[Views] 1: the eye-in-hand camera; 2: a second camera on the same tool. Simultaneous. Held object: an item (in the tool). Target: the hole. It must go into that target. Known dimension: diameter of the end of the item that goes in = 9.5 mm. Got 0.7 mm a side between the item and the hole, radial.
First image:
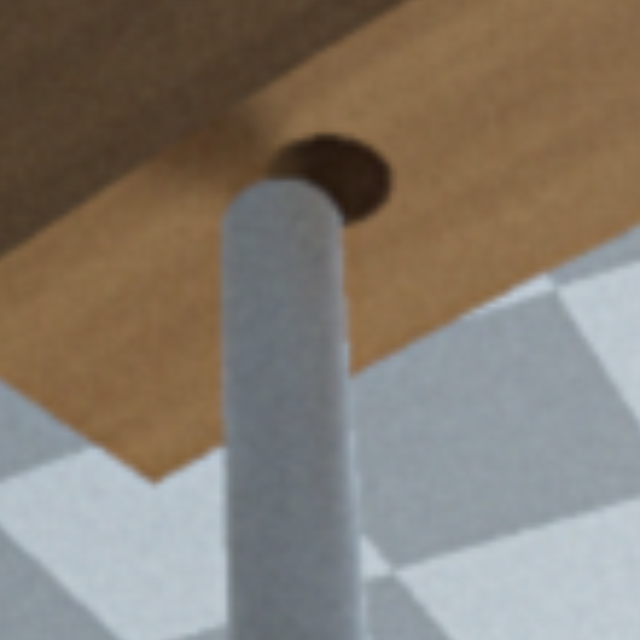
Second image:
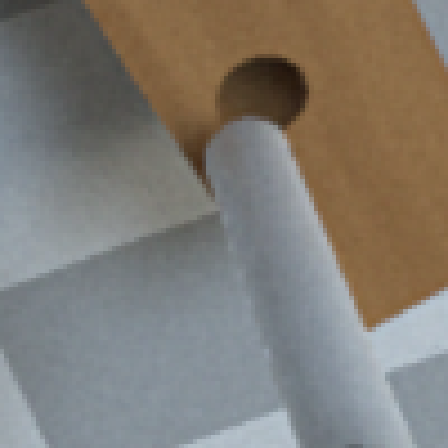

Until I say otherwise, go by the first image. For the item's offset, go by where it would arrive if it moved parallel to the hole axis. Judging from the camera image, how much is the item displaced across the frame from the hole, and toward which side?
4 mm toward the left
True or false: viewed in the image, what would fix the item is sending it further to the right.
True
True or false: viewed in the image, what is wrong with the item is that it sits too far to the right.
False
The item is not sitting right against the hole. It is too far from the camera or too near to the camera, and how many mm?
Too near to the camera, by 2 mm.
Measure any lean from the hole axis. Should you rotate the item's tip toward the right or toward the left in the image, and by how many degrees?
Toward the right, 3°
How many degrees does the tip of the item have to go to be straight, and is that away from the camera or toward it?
2°, toward the camera
